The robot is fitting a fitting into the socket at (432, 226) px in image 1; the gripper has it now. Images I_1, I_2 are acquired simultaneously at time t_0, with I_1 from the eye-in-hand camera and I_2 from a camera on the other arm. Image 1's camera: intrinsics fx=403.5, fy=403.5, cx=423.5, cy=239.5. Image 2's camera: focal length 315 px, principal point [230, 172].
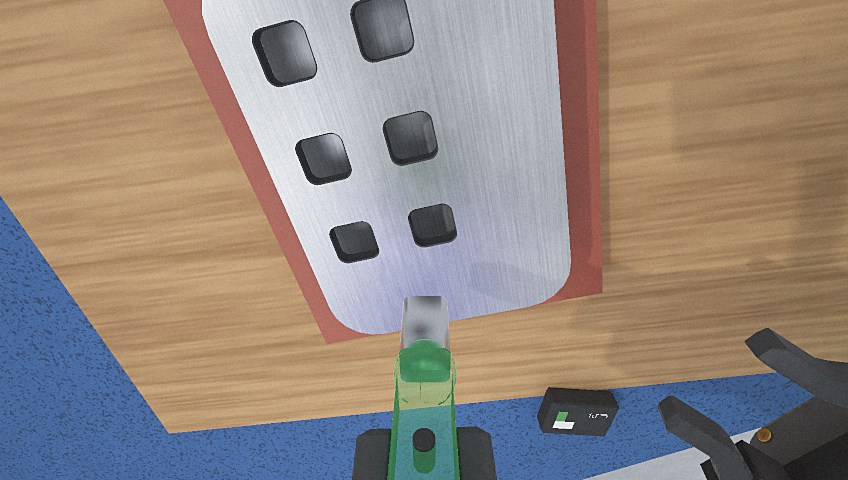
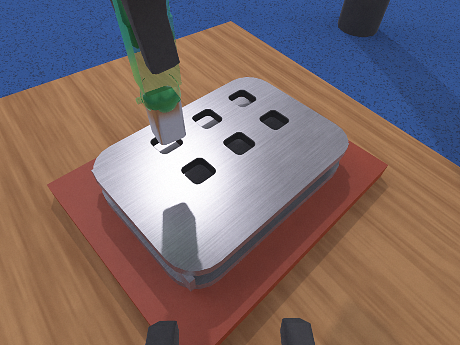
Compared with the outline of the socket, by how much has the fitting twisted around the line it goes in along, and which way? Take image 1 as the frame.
Clockwise, 13°.

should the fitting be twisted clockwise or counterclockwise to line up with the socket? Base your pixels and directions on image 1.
counterclockwise

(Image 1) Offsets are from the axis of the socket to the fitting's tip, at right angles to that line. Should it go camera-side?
Yes.

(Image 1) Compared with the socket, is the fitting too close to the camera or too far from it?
Too far

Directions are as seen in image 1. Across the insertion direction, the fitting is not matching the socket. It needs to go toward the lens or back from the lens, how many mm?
Toward the lens, 12 mm.

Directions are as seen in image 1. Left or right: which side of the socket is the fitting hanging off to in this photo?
left

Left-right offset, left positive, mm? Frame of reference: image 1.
3 mm

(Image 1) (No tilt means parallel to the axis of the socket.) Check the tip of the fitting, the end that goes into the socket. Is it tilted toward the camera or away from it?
Toward the camera
